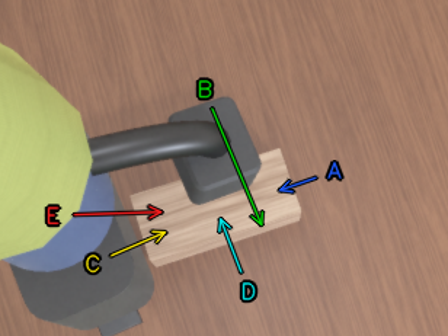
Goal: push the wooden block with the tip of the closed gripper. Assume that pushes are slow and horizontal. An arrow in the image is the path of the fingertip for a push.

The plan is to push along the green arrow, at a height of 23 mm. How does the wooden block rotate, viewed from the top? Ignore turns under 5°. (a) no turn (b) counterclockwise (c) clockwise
c
